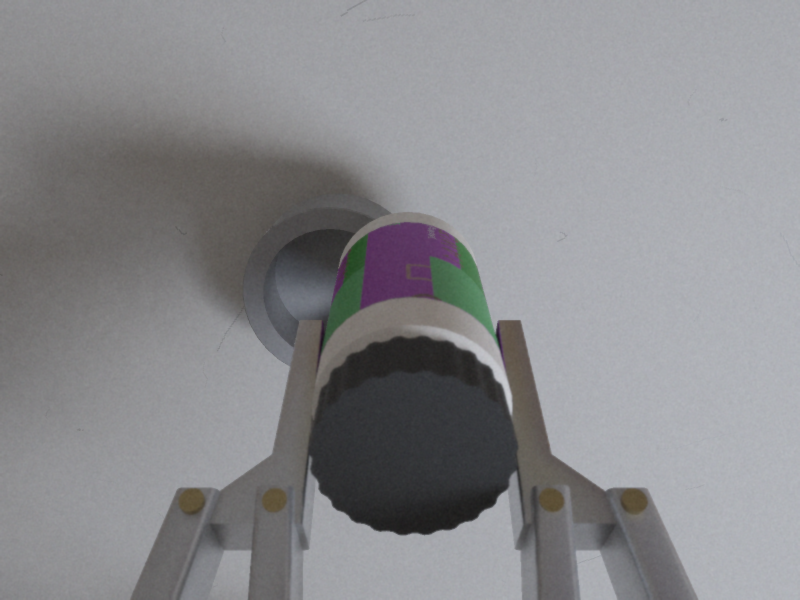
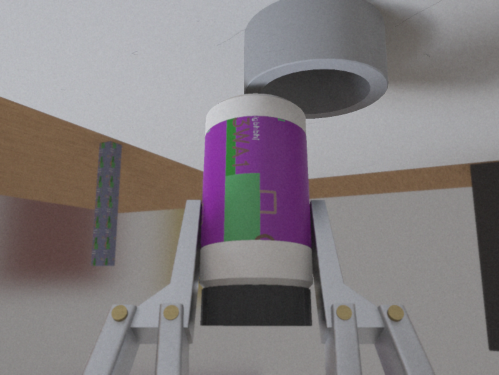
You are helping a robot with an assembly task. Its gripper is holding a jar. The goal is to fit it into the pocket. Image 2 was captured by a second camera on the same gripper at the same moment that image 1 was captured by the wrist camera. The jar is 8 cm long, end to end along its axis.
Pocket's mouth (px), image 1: x=332, y=296
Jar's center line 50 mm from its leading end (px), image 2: x=255, y=239
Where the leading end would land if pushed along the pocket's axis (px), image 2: x=255, y=103

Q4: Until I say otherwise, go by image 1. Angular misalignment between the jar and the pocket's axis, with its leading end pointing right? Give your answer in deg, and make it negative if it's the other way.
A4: -1.4

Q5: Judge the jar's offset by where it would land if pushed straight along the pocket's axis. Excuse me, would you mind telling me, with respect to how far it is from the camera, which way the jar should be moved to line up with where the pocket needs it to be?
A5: Farther from the camera

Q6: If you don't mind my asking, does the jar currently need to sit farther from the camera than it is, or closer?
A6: farther

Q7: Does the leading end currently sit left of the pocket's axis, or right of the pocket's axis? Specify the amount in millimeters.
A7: Right, 21.1 mm

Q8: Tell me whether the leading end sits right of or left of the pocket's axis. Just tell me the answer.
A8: Right
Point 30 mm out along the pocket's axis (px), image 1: x=321, y=332
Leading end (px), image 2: x=255, y=117
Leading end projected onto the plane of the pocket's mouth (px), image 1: x=407, y=269
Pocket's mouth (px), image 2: x=314, y=94

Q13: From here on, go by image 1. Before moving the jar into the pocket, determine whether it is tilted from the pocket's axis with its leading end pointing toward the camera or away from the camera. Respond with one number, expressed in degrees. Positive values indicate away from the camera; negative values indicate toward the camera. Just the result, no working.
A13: -8.1

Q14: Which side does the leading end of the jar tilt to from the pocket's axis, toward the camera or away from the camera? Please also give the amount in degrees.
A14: Toward, 8.1°
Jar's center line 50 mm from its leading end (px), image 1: x=410, y=369
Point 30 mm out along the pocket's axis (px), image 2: x=316, y=169
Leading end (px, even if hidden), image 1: x=407, y=275
